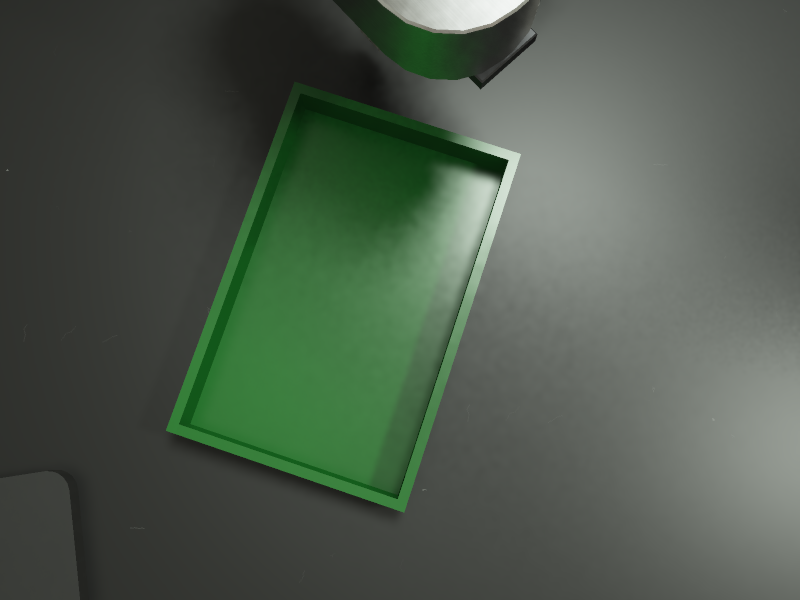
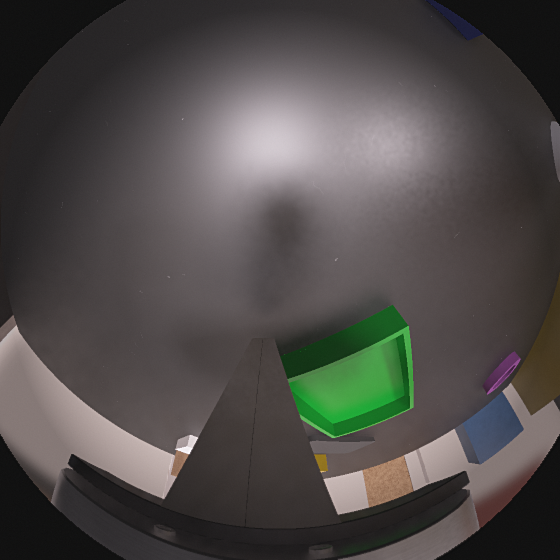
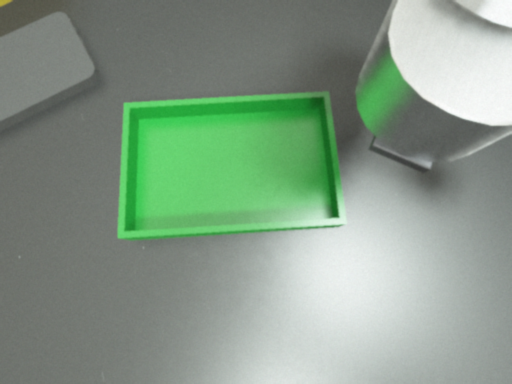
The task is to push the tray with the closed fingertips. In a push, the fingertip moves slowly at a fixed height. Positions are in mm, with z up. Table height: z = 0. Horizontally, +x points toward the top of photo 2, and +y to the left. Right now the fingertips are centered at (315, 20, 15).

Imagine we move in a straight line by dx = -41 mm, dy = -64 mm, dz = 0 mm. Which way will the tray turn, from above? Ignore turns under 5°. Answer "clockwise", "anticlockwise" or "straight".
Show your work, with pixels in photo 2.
The push goes from (263, 340) to (358, 377).
In photo 2, it goes mostly right.
The center of mass is at (355, 392). Projected to the push's height, it's at (357, 400).
The push's line passes above the center of mass.
Pushing right, above the center of mass, turns it clockwise.
Answer: clockwise

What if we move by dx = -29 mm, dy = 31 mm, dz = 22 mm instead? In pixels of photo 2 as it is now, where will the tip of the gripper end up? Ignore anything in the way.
(211, 398)

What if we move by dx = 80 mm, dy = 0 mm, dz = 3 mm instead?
(255, 171)

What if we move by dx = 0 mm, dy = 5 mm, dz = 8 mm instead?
(253, 351)

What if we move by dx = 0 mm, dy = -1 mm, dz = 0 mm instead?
(265, 340)
